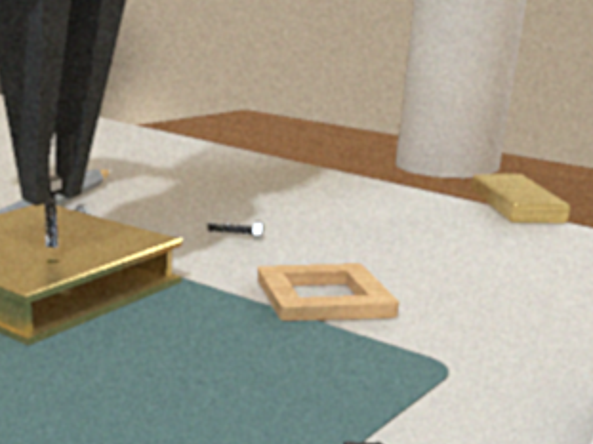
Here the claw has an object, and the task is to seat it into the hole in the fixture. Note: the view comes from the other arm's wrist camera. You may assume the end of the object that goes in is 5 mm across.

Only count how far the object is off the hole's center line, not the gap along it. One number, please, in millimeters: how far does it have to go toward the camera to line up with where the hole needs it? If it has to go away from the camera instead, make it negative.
+4 mm
